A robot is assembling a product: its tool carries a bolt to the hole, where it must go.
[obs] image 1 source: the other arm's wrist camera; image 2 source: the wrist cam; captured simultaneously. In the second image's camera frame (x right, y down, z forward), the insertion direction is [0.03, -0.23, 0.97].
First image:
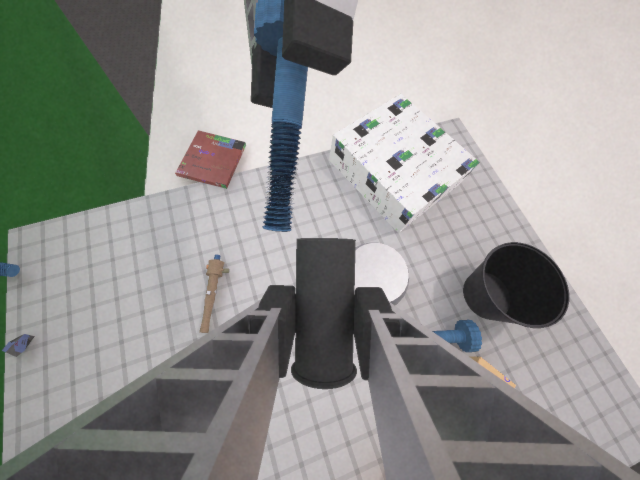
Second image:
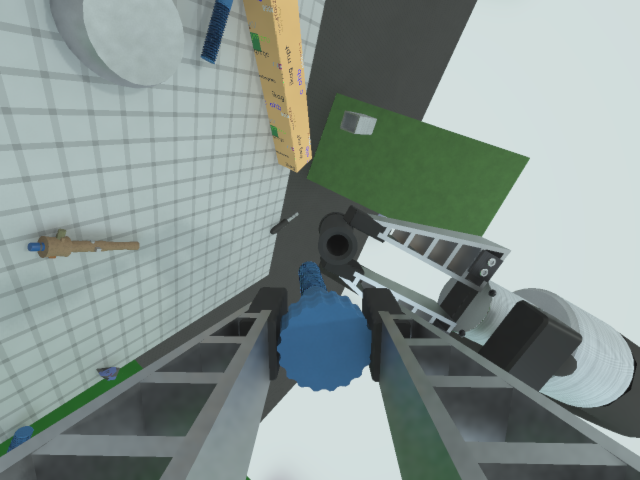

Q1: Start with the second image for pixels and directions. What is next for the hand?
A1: Tilt the bolt's tail end 8 degrees left and 3 degrees to the far side, pivoting on its tip. Shift the bolt 15.0 mm right and 14.8 mm to the near side. Then push it straight in.
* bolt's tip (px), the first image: (276, 229)
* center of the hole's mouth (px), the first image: (326, 239)
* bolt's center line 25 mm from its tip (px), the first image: (282, 165)
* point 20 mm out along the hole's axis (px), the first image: (326, 185)
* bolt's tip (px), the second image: (308, 271)
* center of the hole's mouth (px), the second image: (337, 246)
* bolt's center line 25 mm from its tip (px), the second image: (312, 286)
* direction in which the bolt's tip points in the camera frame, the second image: [-0.10, -0.19, 0.98]
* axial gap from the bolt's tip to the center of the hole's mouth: 3.2 mm
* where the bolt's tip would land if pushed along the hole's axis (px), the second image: (309, 269)
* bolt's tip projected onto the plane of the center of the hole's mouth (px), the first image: (276, 237)

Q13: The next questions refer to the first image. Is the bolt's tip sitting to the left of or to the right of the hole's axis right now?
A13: left

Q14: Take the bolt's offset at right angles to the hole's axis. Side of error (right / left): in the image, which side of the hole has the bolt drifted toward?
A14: Left
